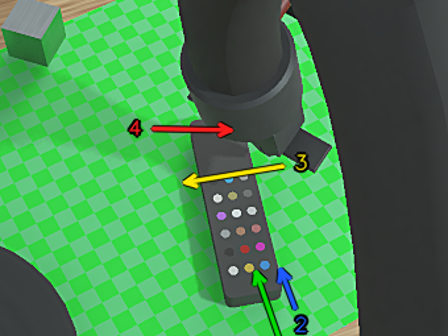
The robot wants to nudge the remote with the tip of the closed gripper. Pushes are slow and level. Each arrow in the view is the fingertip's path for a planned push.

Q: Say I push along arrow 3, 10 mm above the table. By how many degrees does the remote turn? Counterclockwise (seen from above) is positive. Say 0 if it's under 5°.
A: 40
